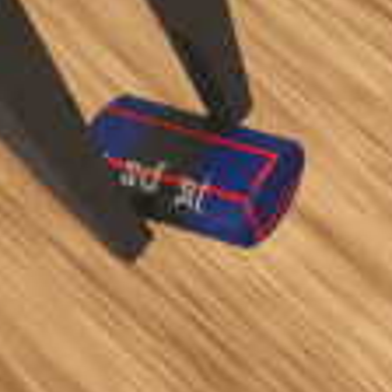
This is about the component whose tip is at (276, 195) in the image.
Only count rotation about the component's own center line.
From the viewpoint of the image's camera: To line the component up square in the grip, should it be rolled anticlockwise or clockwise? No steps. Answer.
Anticlockwise
